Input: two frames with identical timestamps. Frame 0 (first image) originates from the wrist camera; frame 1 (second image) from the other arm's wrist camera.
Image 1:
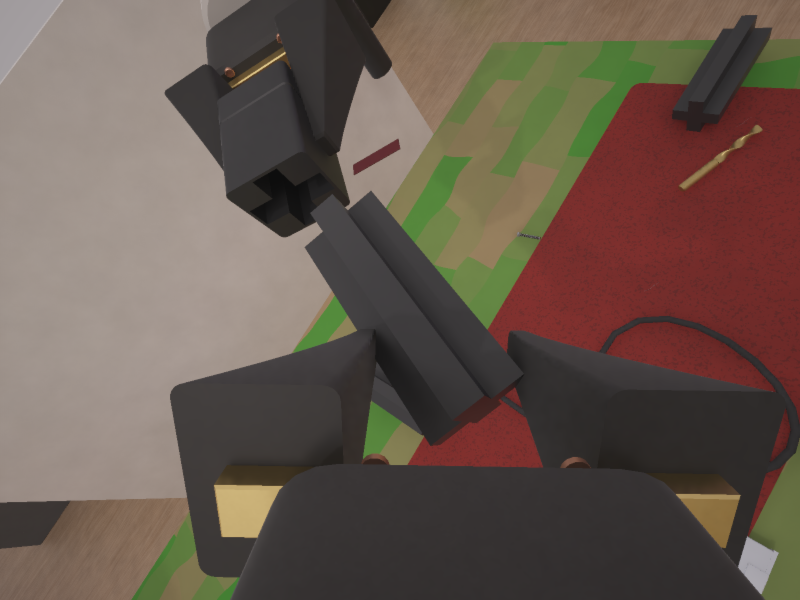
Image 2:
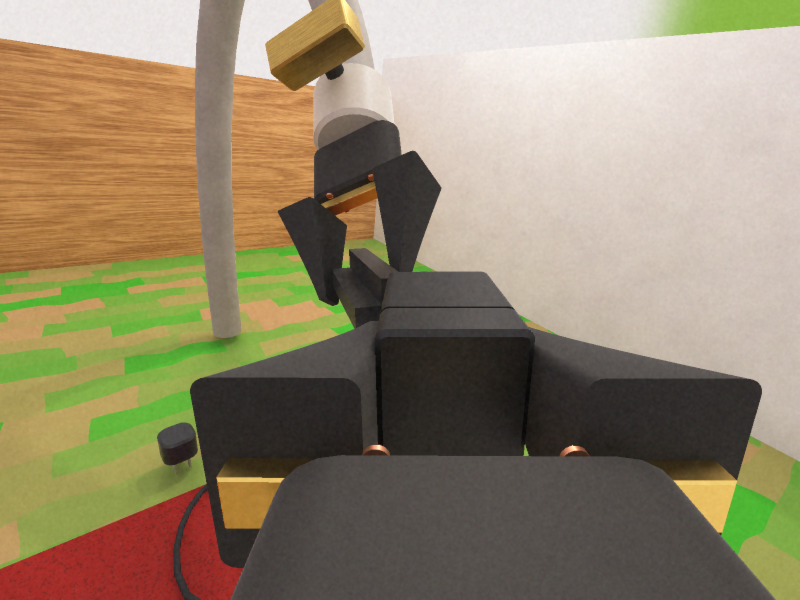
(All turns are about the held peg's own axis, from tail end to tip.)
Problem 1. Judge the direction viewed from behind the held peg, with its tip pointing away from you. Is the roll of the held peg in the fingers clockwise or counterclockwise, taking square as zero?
Counterclockwise
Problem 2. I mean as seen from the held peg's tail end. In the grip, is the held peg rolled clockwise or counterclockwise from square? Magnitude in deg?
Counterclockwise, 24°
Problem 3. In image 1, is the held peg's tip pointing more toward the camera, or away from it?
Away
